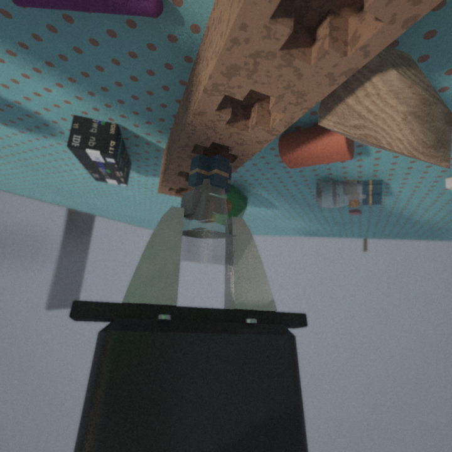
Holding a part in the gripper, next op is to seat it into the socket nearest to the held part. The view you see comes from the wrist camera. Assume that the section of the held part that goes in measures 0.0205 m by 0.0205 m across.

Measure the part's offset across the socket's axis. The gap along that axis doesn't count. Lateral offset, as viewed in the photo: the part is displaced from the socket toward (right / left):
Left
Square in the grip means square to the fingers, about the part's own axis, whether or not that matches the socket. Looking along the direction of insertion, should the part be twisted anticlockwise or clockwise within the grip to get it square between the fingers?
anticlockwise
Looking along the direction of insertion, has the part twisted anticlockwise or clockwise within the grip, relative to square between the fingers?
clockwise
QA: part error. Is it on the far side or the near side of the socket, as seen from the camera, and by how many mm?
Far side, 3.6 mm
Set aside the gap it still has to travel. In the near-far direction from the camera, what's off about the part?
It's too far from the camera.
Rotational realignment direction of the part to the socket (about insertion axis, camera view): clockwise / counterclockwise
counterclockwise
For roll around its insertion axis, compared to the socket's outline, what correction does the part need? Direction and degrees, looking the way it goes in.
Counterclockwise 16.4°
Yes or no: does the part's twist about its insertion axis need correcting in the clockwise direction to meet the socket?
No
